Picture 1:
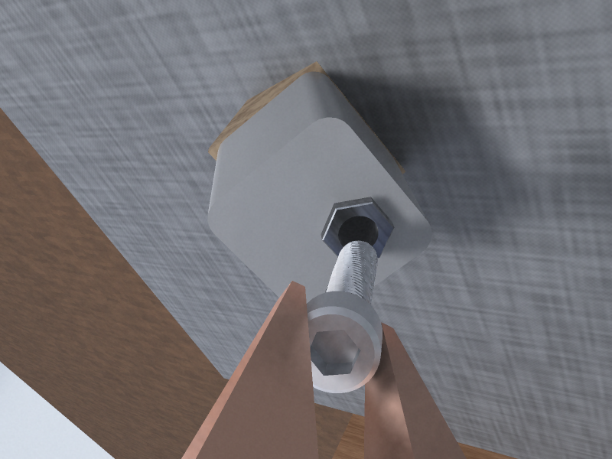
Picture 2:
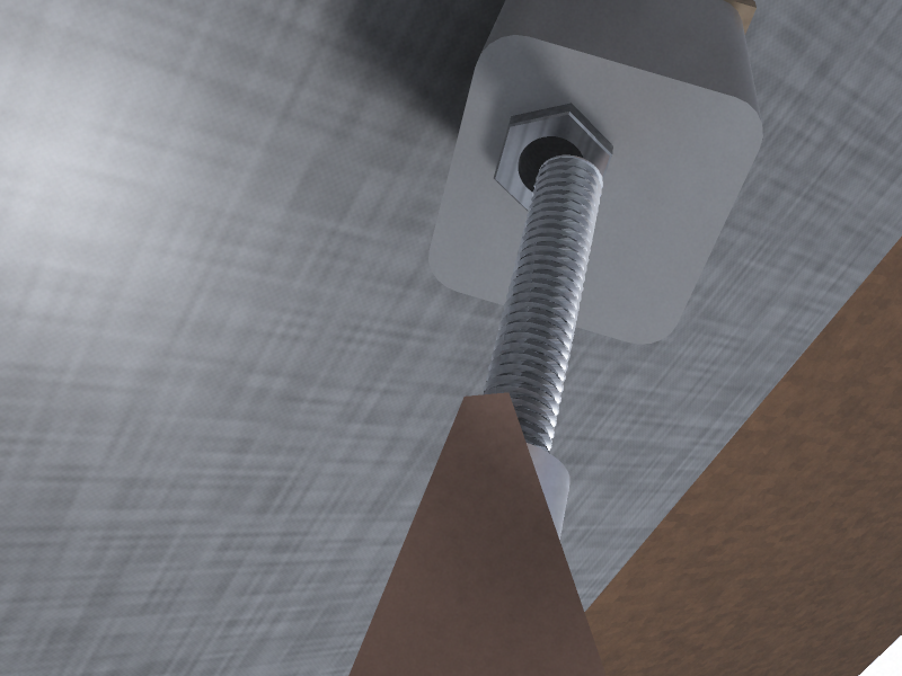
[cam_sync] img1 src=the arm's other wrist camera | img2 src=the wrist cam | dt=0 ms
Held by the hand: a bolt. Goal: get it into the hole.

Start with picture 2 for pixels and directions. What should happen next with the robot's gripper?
Tilt the bolt's rear end 18 deg toward the viewer, pivoting on its leading end. Shift the bolt 4 mm to the left and 2 mm away from the viewer. Then guide it straight in.
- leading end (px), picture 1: (358, 258)
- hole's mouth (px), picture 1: (358, 234)
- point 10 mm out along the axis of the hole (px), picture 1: (363, 249)
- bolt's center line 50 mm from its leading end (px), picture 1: (343, 316)
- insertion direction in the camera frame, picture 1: [-0.07, -0.44, 0.89]
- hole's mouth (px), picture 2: (551, 167)
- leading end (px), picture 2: (570, 177)
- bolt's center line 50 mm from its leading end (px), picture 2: (518, 412)
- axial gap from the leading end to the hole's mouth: 8 mm
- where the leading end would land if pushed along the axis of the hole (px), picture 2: (573, 159)
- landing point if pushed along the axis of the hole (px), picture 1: (355, 246)

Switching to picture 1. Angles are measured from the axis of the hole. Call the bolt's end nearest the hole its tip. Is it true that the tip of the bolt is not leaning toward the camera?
Yes

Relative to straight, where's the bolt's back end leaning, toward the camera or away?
It's leaning toward the camera.
